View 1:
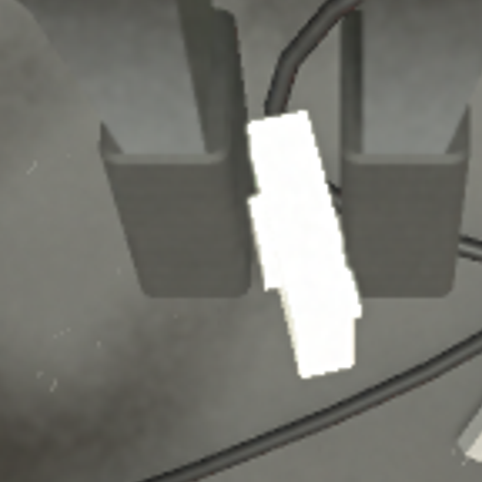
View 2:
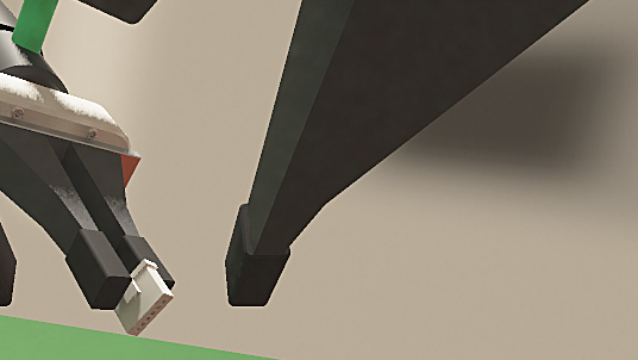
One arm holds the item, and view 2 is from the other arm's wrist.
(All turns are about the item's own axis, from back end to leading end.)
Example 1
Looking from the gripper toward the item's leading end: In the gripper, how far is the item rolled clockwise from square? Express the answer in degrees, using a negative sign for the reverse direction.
-14
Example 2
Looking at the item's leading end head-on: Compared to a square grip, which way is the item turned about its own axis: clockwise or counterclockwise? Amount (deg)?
14 deg clockwise
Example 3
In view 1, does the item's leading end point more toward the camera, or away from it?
away
